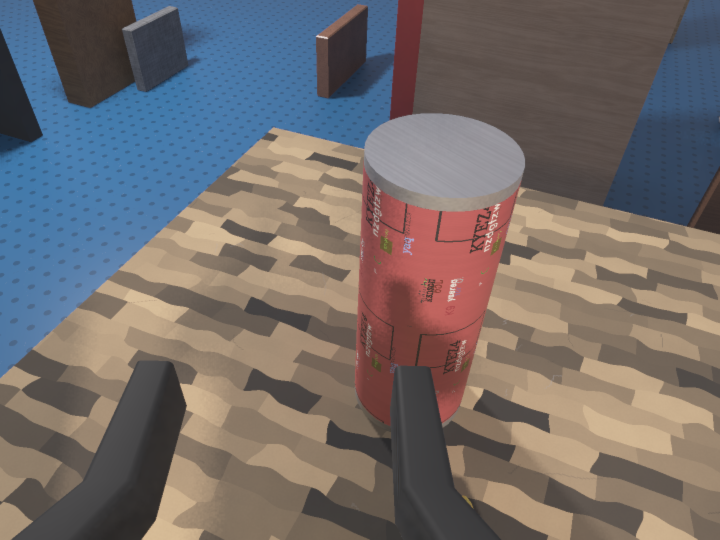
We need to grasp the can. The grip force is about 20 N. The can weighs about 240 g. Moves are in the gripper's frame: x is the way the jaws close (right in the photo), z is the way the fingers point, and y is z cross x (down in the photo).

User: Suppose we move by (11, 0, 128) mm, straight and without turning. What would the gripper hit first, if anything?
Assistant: The can

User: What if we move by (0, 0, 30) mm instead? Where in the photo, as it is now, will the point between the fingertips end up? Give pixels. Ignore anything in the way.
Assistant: (298, 291)

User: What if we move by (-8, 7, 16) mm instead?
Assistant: (264, 350)

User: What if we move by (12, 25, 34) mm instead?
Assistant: (344, 342)

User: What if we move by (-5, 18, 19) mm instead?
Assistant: (281, 367)
